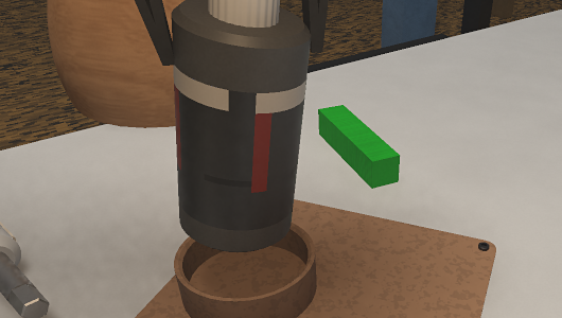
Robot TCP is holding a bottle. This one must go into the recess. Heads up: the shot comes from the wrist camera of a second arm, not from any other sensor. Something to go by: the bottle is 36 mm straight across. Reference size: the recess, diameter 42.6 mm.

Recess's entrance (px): [246, 254]
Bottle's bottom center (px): [236, 222]
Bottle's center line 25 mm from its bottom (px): [239, 158]
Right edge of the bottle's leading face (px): [284, 222]
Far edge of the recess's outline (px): [241, 219]
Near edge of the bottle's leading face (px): [240, 252]
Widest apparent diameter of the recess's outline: 127 px
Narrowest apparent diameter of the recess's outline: 75 px
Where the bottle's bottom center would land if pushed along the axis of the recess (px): [240, 249]
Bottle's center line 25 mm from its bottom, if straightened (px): [226, 157]
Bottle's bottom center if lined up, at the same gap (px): [242, 226]
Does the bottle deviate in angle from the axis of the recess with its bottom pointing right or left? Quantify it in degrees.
8° left
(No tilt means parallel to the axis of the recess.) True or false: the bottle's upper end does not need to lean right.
true
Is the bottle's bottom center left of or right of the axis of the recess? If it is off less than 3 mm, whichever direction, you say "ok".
ok
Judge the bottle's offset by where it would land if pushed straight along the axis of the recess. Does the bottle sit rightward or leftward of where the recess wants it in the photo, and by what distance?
Leftward, 1.6 mm
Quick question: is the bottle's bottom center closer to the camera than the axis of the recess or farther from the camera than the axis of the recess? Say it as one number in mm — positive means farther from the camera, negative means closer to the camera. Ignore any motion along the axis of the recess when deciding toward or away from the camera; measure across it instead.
2.8
